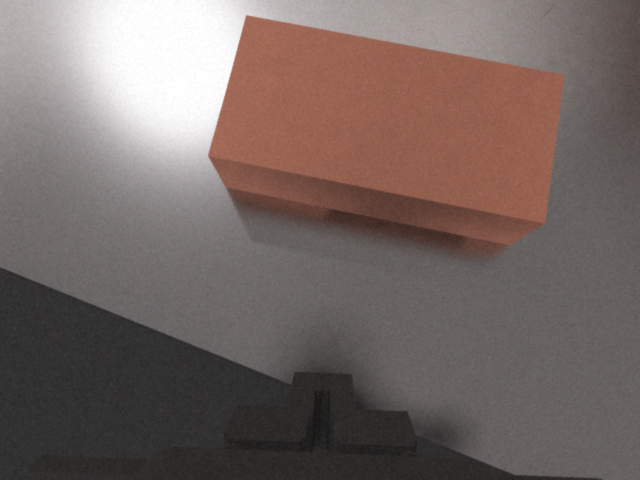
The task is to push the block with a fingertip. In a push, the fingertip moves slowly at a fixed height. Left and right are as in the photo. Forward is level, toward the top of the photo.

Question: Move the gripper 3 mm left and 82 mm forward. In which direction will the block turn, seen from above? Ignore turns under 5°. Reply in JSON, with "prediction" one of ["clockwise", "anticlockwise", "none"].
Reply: {"prediction": "clockwise"}
